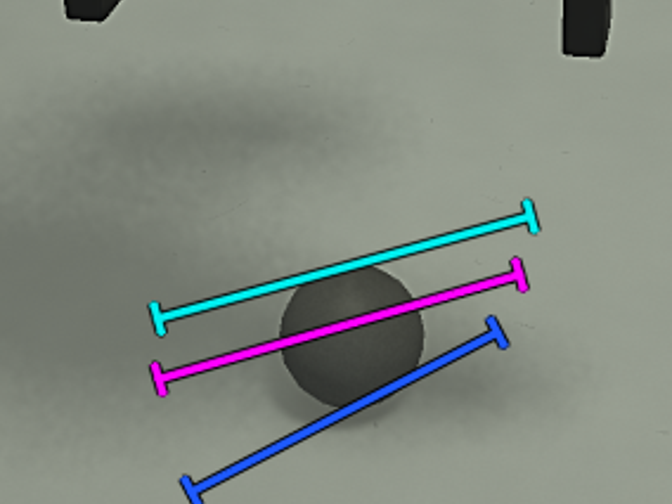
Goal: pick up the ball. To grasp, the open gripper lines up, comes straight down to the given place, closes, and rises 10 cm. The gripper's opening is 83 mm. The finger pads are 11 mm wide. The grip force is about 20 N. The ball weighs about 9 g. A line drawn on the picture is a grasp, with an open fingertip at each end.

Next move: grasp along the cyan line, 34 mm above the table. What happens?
The fingers miss it, and close on air.
